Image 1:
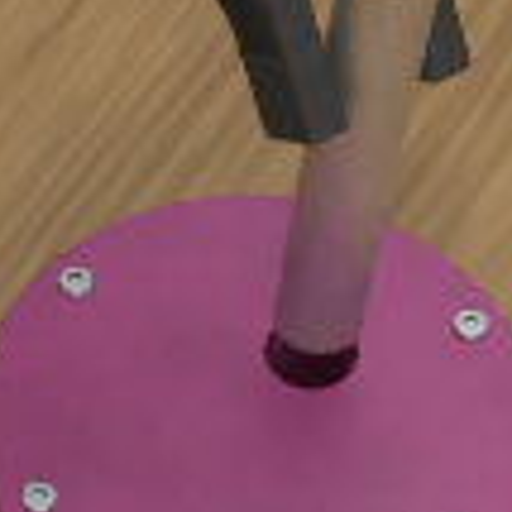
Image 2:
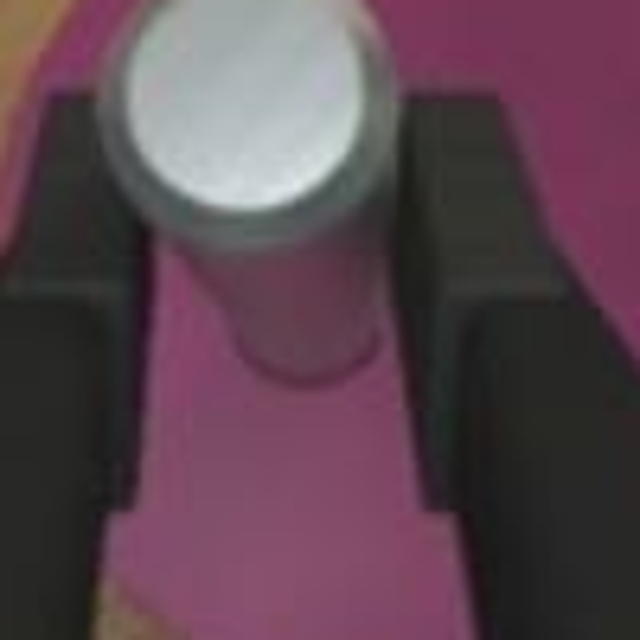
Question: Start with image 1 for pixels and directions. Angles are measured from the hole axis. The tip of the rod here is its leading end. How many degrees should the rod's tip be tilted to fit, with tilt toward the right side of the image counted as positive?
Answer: 3°

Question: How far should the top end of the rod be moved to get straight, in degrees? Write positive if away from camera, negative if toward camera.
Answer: -4°

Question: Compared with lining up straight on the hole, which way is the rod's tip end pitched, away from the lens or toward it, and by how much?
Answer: Toward the lens, 4°
